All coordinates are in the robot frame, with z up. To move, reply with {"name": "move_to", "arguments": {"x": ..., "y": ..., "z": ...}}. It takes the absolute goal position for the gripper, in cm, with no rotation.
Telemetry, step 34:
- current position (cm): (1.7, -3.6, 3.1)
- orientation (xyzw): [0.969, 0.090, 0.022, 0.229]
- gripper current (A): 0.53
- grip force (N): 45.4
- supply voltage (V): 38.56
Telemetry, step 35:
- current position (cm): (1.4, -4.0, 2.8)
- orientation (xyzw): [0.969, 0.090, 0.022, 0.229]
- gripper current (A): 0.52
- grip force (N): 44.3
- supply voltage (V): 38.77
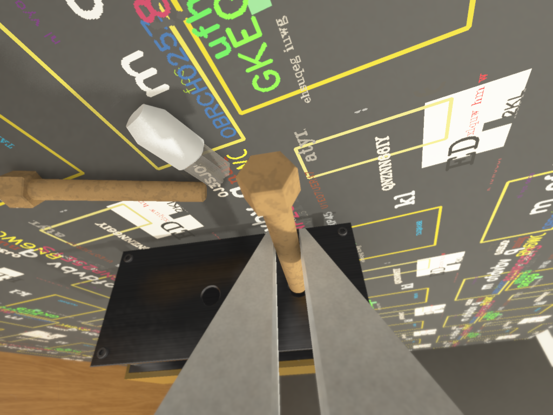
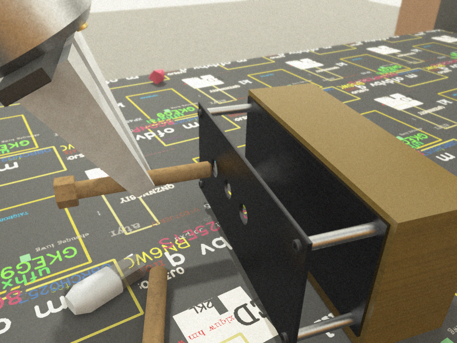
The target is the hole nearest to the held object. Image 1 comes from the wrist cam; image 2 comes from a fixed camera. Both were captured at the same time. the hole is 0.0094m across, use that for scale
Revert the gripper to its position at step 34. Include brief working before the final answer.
Now at (1.4, -4.0, 2.8)
Move by (0.3, 0.4, 0.3)
x: 1.4 + 0.3 = 1.7
y: -4.0 + 0.4 = -3.6
z: 2.8 + 0.3 = 3.1
=> {"name": "move_to", "arguments": {"x": 1.7, "y": -3.6, "z": 3.1}}
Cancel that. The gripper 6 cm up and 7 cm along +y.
{"name": "move_to", "arguments": {"x": 1.4, "y": 3.0, "z": 8.8}}
